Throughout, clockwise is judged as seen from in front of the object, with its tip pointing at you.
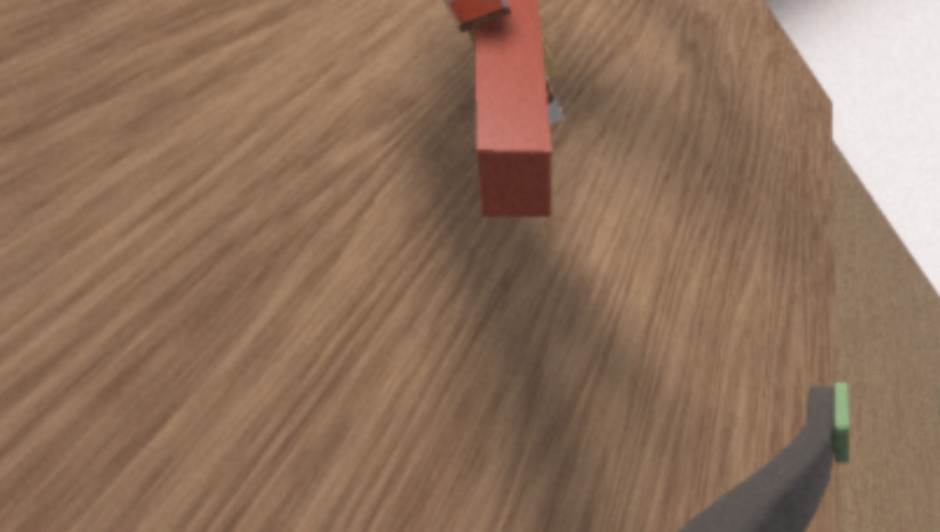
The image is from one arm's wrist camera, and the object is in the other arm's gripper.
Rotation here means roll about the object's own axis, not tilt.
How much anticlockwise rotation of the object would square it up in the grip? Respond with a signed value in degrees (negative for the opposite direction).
23
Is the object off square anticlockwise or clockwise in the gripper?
Clockwise
